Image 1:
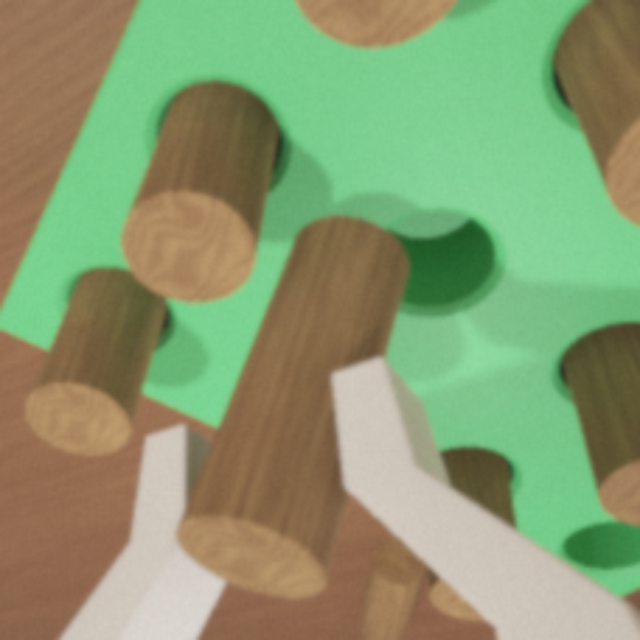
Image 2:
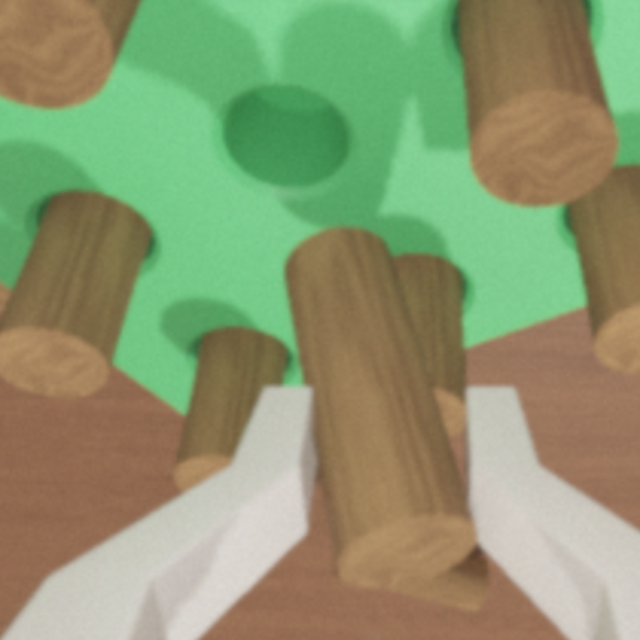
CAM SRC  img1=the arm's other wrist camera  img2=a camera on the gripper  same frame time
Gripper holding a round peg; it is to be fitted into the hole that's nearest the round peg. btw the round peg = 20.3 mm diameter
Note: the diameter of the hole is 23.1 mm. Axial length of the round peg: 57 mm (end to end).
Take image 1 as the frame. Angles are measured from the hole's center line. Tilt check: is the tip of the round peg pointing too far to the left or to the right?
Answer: right

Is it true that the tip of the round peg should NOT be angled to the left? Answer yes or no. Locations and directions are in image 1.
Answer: no

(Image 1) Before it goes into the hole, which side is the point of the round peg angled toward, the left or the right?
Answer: It's angled toward the right.

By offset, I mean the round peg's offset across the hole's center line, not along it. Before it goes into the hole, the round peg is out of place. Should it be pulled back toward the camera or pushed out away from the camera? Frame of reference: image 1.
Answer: Pushed out

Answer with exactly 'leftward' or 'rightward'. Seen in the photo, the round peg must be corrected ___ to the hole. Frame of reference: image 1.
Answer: rightward

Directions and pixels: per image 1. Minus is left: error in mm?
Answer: -15 mm

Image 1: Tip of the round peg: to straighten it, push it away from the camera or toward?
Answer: Away
